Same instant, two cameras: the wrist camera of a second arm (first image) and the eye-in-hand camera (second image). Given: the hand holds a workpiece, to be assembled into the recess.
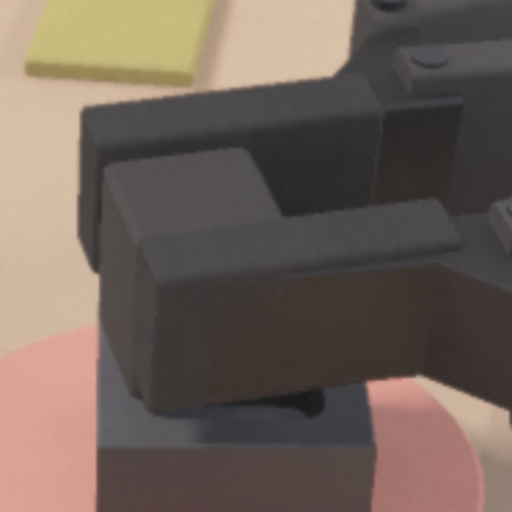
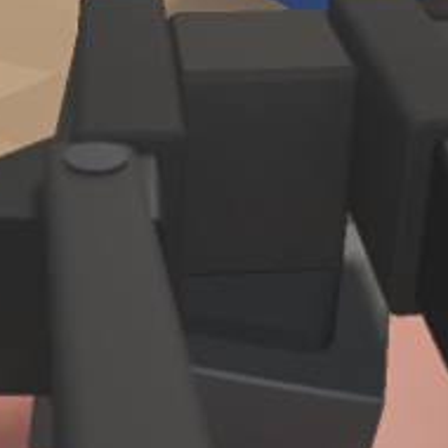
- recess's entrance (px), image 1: (231, 369)
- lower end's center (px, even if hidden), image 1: (184, 351)
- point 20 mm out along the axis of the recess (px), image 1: (239, 226)
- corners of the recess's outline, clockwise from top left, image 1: (141, 321), (315, 322), (327, 420), (143, 418)
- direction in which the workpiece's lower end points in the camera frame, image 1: [0.00, 0.70, 0.71]
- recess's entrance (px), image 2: (236, 280)
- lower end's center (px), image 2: (248, 234)
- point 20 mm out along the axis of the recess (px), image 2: (265, 113)
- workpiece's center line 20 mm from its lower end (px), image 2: (256, 67)
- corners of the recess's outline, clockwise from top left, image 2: (155, 213), (345, 246), (331, 358), (110, 316)
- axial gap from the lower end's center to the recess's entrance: 3 mm
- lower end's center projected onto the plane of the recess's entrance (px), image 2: (244, 253)
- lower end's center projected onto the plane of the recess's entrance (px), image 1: (183, 368)
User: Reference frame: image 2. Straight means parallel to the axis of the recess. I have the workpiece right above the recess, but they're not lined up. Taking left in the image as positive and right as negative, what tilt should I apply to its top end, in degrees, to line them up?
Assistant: -6°
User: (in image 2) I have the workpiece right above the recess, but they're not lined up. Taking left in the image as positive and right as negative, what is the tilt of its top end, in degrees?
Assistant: 6°
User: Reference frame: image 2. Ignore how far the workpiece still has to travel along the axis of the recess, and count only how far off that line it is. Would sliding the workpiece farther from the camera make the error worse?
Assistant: Yes
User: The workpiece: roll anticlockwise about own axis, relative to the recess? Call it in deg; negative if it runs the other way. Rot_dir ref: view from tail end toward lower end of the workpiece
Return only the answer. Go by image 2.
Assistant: 14
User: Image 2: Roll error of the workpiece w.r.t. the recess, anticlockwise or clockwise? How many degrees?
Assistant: anticlockwise, 14 degrees
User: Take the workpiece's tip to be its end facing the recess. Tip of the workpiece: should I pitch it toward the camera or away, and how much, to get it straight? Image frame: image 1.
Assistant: Toward, 6°
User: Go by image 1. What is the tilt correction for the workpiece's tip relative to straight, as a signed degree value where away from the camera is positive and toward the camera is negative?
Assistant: -6°
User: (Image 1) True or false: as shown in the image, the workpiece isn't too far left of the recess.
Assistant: False
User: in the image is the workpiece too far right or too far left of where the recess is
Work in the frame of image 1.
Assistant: too far left
